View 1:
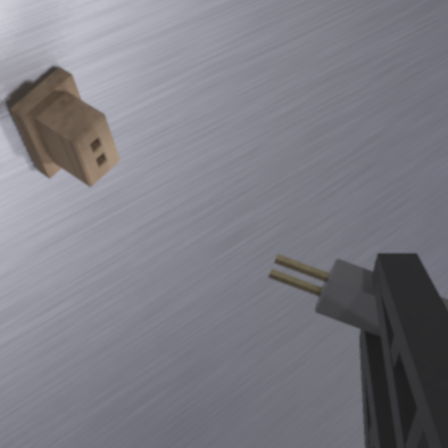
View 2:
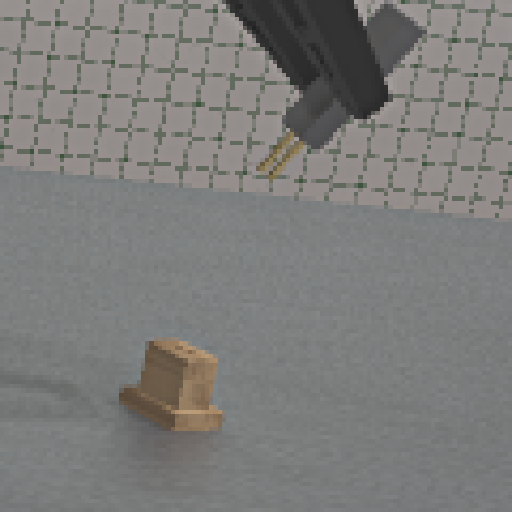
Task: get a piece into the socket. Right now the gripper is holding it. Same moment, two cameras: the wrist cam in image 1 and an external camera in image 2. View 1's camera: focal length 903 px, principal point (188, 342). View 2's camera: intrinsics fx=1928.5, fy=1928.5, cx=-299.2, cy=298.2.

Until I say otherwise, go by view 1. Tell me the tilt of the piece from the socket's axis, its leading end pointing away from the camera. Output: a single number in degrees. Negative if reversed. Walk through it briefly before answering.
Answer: If it were straight, the piece would be seen about 64° from end-on
It's seen about 92° from end-on
Its back end leans 92 - 64 = 28° further from the camera, so its leading end points nearer to the camera
Answer: -28
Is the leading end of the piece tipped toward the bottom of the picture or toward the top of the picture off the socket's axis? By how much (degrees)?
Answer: 12° down
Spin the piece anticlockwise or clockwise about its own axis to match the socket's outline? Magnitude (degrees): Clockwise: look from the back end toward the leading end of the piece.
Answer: 14° anticlockwise
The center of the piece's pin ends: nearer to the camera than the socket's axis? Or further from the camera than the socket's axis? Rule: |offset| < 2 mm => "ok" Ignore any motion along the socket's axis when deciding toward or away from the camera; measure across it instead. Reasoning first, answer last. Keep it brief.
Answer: View 1: leading end at (272, 265), socket at (99, 152)
View 2: leading end at (264, 174), socket at (183, 348)
Let g be the gap along the axis, d the offset away from view 1's camera, and s the offset downward in view 1
s ≈ 0.3 mm
In view 1 it looks 30.6 mm out along the axis: 0.78 g + 0.62 d = 30.6
In view 2 it looks 7.0 mm across the axis (right is positive): 0.94 d - 0.34 s = 7.0
Solving: g = 33.2 mm, d = 7.6 mm
Answer: Further
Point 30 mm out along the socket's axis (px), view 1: (238, 241)
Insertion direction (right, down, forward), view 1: [-0.72, -0.52, 0.46]
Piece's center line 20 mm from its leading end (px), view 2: (347, 82)
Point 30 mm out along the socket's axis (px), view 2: (218, 181)
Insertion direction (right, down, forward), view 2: [-0.13, 0.95, 0.27]
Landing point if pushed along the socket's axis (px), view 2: (223, 361)
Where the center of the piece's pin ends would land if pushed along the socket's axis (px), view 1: (122, 169)
